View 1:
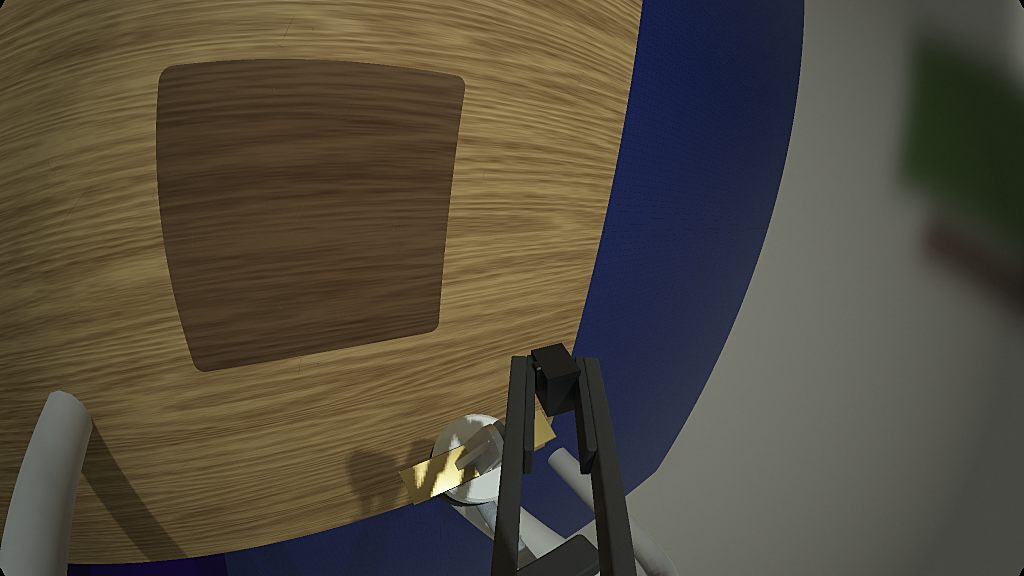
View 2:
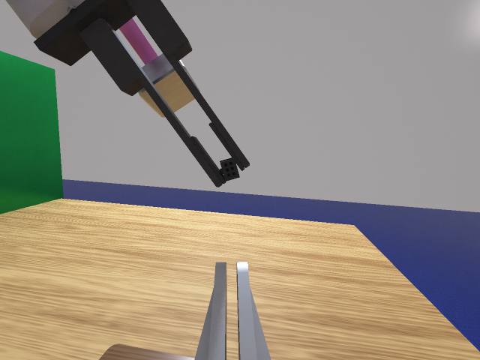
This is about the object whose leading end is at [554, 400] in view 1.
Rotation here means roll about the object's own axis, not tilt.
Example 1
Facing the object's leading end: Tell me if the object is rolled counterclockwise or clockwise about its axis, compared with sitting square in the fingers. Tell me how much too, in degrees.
Clockwise, 19.7 degrees
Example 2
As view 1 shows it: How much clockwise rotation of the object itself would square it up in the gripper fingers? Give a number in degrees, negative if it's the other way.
19.7
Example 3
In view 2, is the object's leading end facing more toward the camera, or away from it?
Toward
